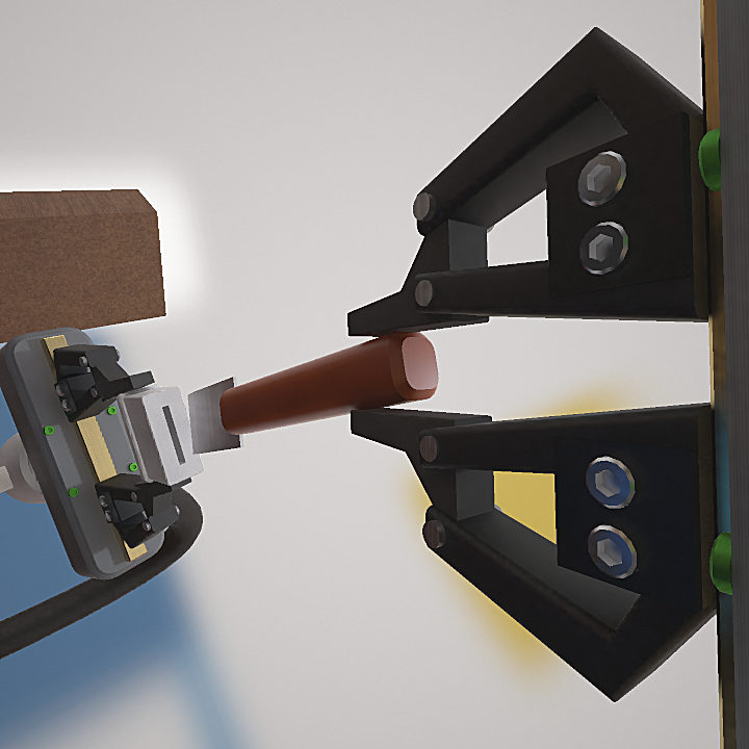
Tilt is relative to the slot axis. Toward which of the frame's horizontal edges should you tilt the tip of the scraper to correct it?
Toward the top edge
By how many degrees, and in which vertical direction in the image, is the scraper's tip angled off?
8° down
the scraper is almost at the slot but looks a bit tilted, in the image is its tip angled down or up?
its tip is angled down.
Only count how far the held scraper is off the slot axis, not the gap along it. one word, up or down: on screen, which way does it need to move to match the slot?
down
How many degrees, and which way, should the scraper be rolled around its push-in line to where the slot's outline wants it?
14° counterclockwise.
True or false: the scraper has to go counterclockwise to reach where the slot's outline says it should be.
True.
